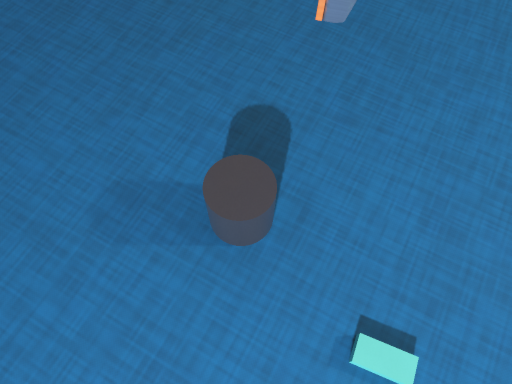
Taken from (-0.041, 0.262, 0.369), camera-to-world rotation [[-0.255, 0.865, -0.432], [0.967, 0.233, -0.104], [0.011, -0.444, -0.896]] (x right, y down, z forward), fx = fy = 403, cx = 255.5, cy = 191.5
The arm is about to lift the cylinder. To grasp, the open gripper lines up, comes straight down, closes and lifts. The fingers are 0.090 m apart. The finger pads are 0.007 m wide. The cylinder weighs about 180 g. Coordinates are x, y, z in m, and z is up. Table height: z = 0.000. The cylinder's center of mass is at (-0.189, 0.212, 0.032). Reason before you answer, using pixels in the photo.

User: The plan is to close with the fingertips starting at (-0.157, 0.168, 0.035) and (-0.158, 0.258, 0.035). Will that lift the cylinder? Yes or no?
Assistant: Open fingertips: (183, 220) and (282, 244)
Their height above the table: 0.035 m
Way in: clear.
The fingers overlap it by 0.029 m from their tips.
They meet a corner or a slope.
That's too steep for friction to hold.
Answer: No
